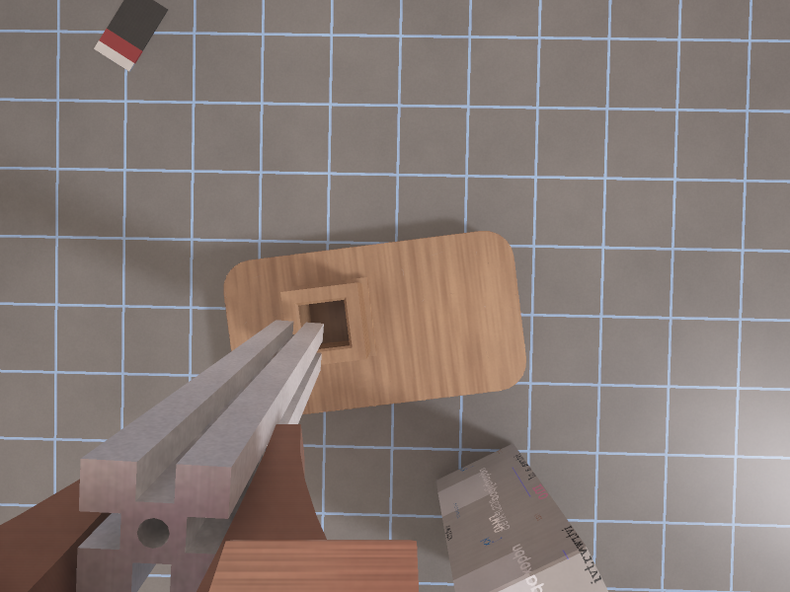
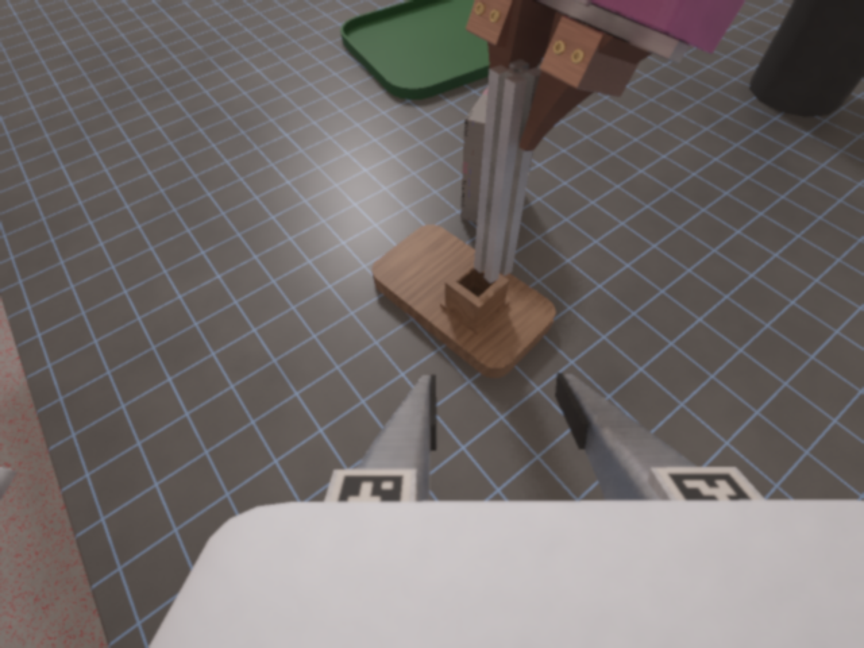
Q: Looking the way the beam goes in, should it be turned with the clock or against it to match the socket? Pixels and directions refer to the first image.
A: Against it
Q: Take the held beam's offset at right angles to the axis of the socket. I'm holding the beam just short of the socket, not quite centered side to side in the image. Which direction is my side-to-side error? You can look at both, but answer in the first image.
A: Leftward.
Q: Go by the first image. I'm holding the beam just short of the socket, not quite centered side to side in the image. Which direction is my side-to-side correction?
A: Rightward.
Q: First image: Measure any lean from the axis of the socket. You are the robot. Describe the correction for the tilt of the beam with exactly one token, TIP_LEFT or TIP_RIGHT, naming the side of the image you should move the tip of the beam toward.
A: TIP_RIGHT
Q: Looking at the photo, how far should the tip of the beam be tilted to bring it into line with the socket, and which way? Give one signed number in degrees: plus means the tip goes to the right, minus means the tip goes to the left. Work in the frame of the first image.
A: 4°
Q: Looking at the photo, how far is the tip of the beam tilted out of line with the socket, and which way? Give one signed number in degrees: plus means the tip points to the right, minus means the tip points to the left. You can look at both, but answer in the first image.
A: -4°
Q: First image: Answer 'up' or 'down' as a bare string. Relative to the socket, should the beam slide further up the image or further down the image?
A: up
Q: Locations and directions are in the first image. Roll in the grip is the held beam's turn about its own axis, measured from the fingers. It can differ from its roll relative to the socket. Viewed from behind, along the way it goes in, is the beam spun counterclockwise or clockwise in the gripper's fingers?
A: clockwise
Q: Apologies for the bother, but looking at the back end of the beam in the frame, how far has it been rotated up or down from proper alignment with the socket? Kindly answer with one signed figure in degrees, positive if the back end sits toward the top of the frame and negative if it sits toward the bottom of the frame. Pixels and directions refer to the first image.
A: -4°
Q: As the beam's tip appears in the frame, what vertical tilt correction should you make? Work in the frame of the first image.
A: Tip tilted down
